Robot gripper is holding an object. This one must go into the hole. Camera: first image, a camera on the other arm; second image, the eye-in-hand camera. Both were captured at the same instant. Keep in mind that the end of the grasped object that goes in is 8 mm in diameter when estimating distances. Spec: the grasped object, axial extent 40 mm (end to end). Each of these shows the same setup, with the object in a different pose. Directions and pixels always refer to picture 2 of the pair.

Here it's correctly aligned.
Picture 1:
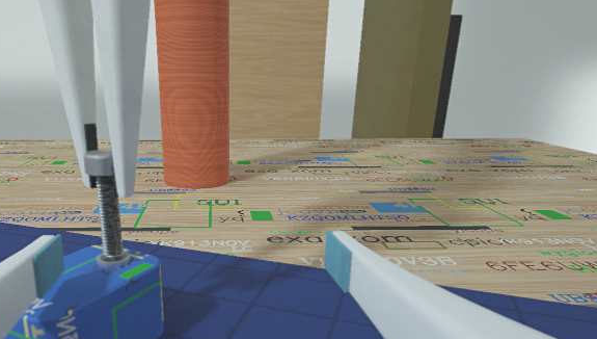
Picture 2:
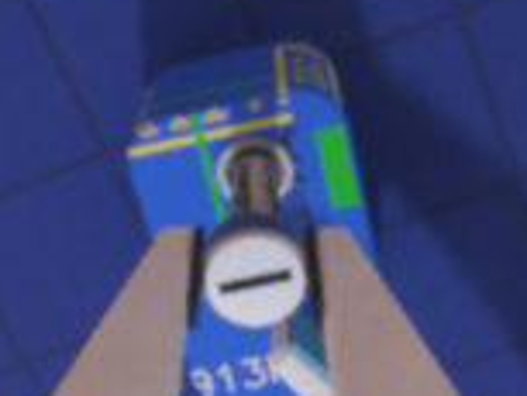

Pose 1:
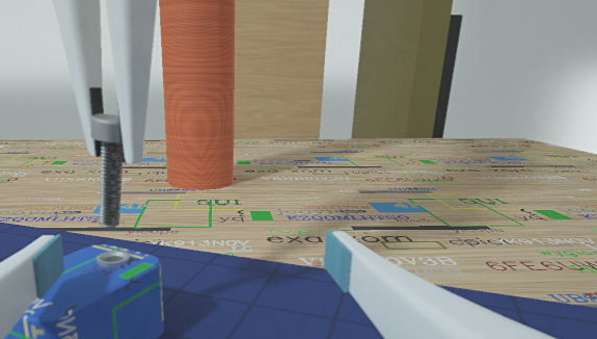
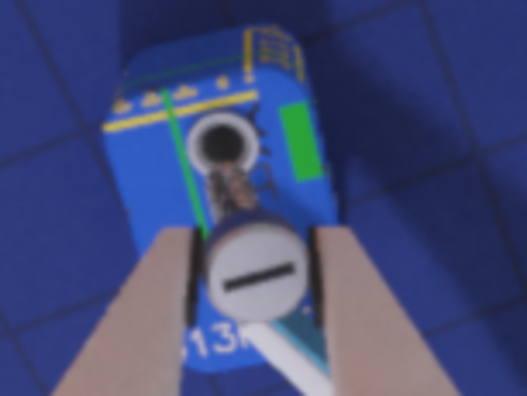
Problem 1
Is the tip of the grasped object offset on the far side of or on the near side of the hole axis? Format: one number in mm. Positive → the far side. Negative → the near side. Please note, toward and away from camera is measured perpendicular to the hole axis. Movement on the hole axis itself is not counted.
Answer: 1.1
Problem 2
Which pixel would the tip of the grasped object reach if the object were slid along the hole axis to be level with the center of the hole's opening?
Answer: (228, 153)
